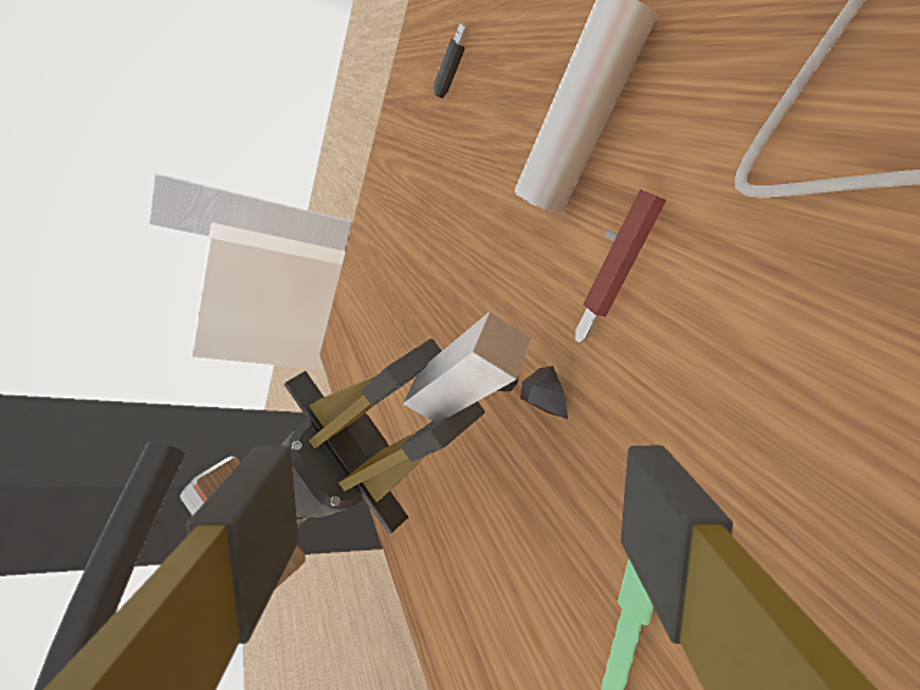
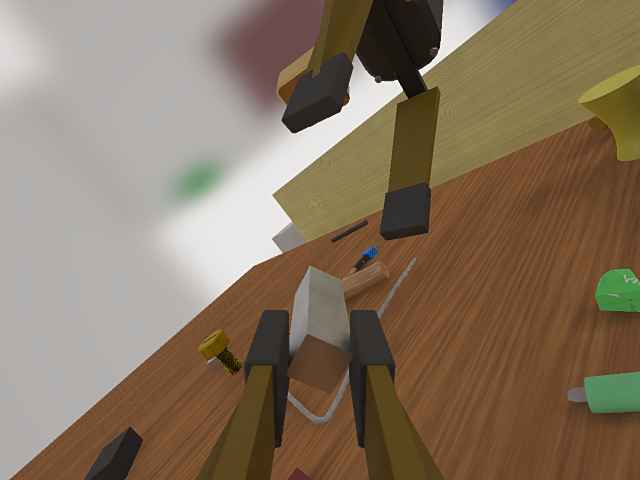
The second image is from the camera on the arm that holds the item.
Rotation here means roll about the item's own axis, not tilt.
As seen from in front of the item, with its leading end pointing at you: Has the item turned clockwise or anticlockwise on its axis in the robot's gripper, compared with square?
Anticlockwise
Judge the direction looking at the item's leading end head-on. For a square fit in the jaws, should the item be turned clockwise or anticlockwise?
Clockwise
